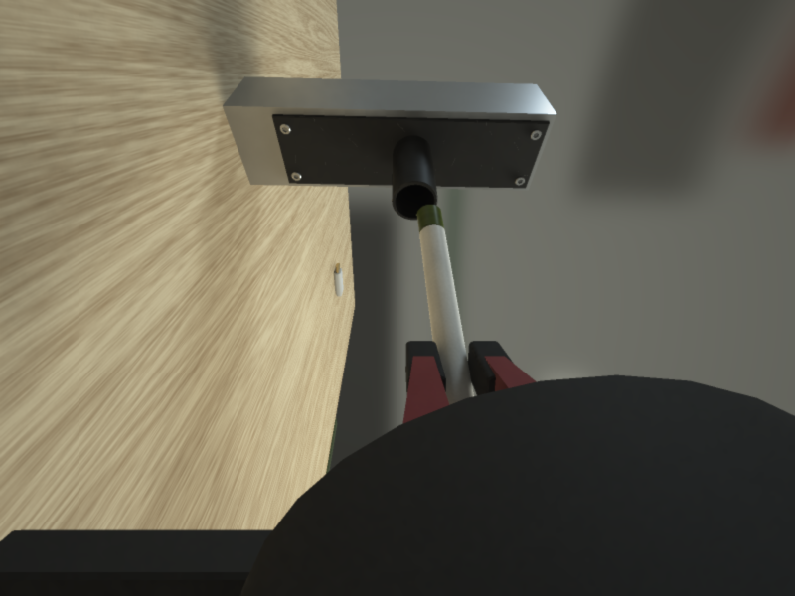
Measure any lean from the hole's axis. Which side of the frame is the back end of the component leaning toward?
Right
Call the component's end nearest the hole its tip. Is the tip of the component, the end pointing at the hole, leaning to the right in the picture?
No
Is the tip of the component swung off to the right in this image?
No.
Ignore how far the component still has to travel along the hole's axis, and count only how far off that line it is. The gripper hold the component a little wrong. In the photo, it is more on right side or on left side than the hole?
Right side
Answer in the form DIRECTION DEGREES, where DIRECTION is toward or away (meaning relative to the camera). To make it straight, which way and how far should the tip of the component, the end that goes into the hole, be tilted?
away 8
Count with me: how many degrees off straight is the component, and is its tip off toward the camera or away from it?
8 degrees, toward the camera.
